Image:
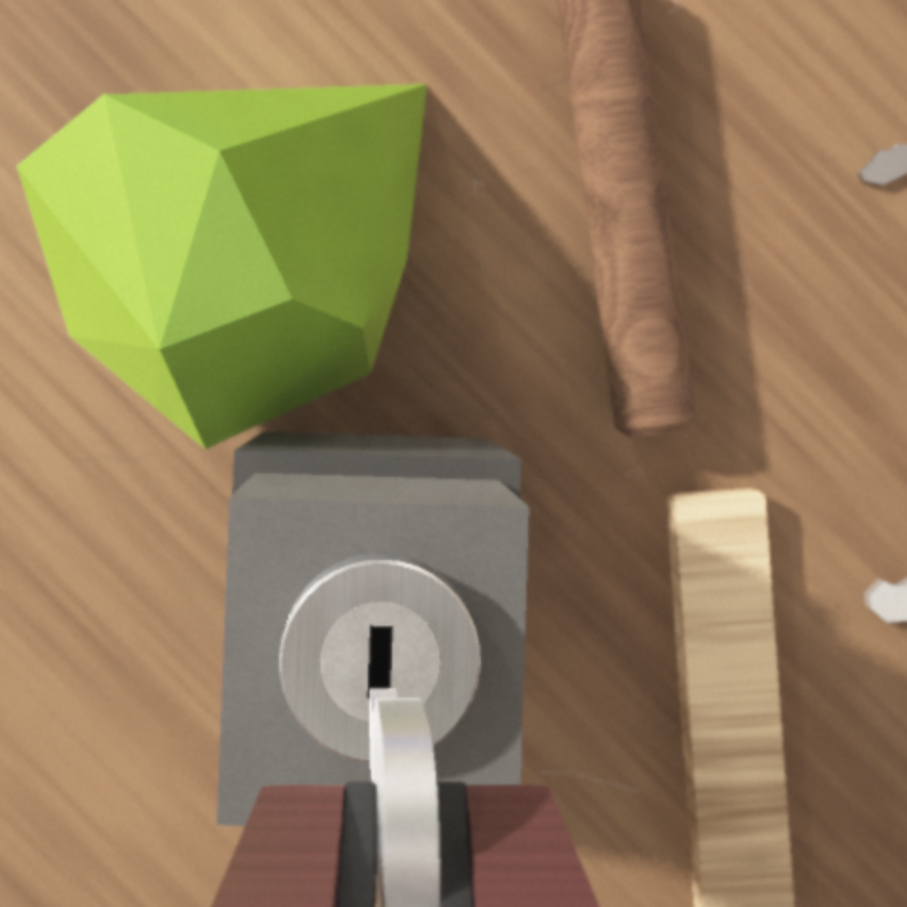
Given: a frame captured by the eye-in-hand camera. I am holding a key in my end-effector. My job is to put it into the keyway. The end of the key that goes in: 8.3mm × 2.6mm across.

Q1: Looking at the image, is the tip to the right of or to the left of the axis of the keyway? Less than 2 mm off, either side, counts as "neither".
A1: neither
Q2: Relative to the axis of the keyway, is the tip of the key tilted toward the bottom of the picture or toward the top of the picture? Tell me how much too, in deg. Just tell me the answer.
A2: 1° up
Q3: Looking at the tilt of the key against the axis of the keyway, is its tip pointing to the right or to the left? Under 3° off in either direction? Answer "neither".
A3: neither
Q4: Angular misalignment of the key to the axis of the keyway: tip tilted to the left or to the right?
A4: Left
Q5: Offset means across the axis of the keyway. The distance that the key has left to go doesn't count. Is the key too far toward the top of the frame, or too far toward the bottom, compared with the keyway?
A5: Too far toward the bottom
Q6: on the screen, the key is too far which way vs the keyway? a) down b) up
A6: a
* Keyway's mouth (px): (380, 662)
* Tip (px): (382, 716)
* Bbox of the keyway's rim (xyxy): [366, 625, 393, 698]
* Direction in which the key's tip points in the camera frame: [-0.07, 0.02, 1.00]
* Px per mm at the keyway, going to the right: 8.4
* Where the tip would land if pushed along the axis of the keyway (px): (380, 668)
